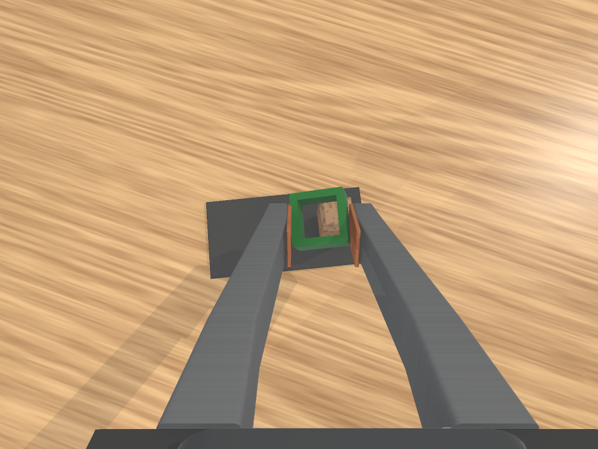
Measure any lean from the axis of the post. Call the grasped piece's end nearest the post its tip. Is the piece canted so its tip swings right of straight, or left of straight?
Right
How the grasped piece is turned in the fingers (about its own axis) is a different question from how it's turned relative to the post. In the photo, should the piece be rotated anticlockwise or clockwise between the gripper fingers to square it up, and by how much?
It should be rotated 4° clockwise between the fingers.
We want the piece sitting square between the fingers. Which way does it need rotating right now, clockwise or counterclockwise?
It needs rotating clockwise, by 4°.
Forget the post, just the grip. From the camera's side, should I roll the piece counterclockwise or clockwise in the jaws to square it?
clockwise
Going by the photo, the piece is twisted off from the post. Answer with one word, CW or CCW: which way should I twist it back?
CCW
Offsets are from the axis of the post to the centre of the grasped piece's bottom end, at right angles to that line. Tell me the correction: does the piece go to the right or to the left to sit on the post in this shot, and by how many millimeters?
To the right, 7 millimeters
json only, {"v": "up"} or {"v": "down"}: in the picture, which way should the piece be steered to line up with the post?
{"v": "up"}
